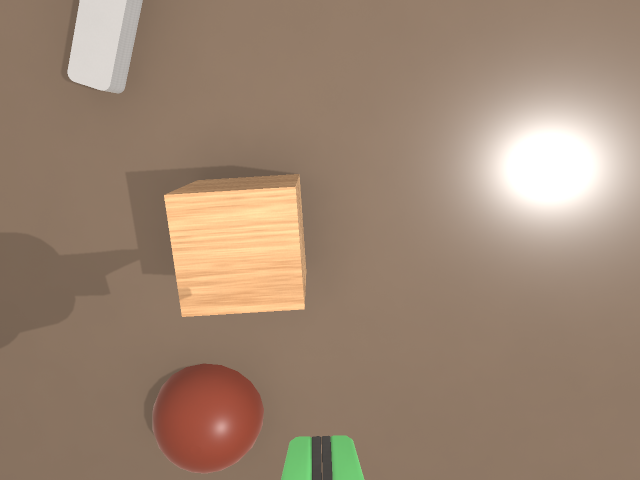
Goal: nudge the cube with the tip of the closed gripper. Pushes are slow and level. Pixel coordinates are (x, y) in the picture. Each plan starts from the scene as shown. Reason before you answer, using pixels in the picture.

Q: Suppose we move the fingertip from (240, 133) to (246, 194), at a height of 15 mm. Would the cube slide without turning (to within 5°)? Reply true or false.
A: Center of mass: (246, 238)
The line of the push goes through the center of mass.
That leaves almost no lever to turn it.
Answer: true

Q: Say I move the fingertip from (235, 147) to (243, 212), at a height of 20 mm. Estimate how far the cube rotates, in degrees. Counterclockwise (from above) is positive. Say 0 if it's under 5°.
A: Center of mass: (246, 238)
Looking along the push, its line passes 1 mm right of the center of mass.
That leaves almost no lever to turn it.
Answer: 0

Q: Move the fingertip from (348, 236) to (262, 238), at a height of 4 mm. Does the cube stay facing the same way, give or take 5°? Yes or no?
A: Center of mass: (246, 238)
Looking along the push, its line passes 6 mm left of the center of mass.
Pushing on the left turns it clockwise.
Answer: No
